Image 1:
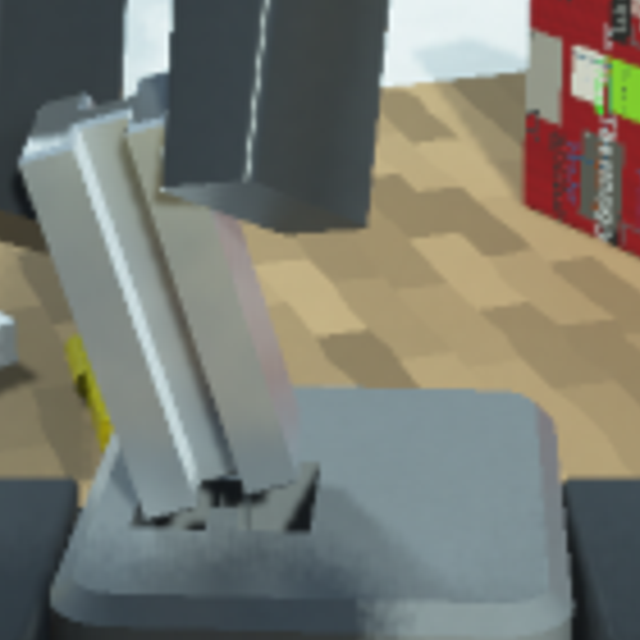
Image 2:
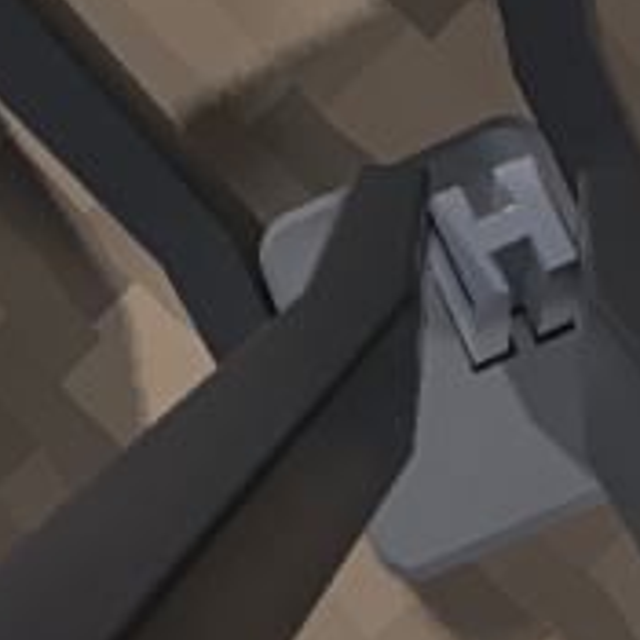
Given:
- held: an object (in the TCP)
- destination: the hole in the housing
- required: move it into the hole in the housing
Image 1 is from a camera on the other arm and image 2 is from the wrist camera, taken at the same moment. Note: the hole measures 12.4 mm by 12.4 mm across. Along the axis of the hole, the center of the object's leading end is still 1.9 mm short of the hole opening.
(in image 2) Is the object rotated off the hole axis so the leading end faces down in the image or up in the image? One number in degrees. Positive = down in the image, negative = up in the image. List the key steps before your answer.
Leading end at (501, 295)
20 mm back along its center line: (502, 250)
If it were straight, that would be at (456, 292)
The difference has a component of 42.0 px up in the image
At about 10.87 px/mm, that's 42.0 / 10.87 = 3.9 mm
Its rear end leans asin(3.9 / 20) = 11° that way, so its leading end points down in the image
=> 11

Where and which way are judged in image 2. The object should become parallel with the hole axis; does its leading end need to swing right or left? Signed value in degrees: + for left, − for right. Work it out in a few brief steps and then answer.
Leading end at (501, 295)
20 mm back along its center line: (502, 250)
If it were straight, that would be at (456, 292)
The difference has a component of 43.7 px right
At about 10.52 px/mm, that's 43.7 / 10.52 = 4.2 mm
Its rear end leans asin(4.2 / 20) = 12° that way, so its leading end points left
=> -12

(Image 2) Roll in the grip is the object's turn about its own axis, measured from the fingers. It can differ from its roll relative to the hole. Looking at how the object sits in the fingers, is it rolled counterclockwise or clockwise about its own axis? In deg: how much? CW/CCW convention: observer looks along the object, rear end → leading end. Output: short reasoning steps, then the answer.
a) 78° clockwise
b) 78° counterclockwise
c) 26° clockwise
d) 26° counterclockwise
Across its leading end, its midline runs from (453, 317) to (548, 273)
Square in the fingers, that would run from (448, 294) to (554, 296)
So it's rolled about 26° counterclockwise
=> d

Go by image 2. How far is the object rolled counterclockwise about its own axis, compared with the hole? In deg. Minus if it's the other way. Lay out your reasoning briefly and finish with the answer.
Across its leading end, its midline runs from (453, 317) to (548, 273)
Matched to the hole, that would run from (452, 315) to (549, 275)
So it's rolled about 3° counterclockwise
=> 3

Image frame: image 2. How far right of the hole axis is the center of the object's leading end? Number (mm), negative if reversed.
0.1
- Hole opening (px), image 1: (228, 493)
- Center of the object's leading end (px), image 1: (226, 468)
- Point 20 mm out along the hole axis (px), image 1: (224, 222)
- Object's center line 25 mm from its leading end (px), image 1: (117, 145)
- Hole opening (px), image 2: (504, 295)
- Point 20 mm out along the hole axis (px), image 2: (459, 292)
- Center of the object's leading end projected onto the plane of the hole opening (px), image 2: (505, 295)
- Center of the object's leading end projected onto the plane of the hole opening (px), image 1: (226, 493)
